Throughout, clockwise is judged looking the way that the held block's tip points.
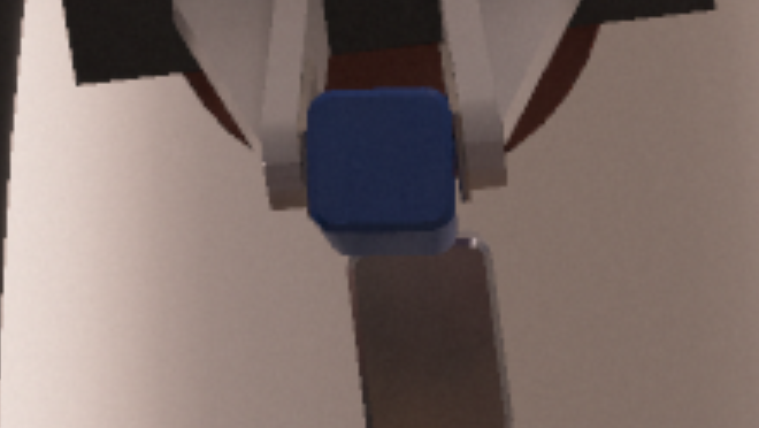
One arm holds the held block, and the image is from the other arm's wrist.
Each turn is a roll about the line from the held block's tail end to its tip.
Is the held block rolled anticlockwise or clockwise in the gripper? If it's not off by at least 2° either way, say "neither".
anticlockwise
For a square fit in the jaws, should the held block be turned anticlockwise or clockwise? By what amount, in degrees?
5° clockwise
